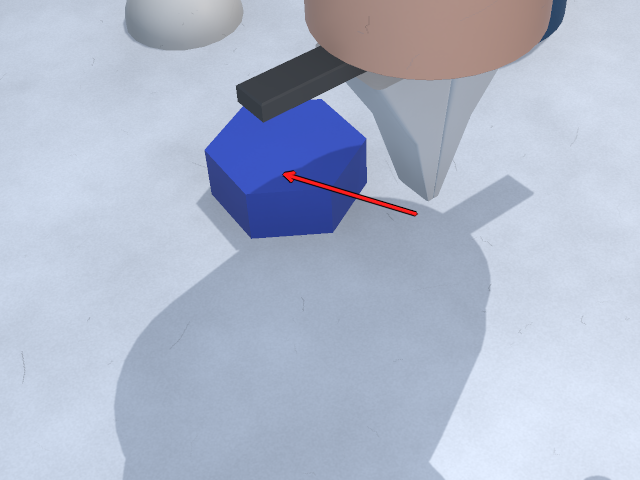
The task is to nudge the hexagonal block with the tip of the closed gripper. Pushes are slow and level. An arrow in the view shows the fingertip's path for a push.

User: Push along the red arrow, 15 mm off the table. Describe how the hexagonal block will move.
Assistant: It slides, and turns clockwise by about 25° (seen from above).
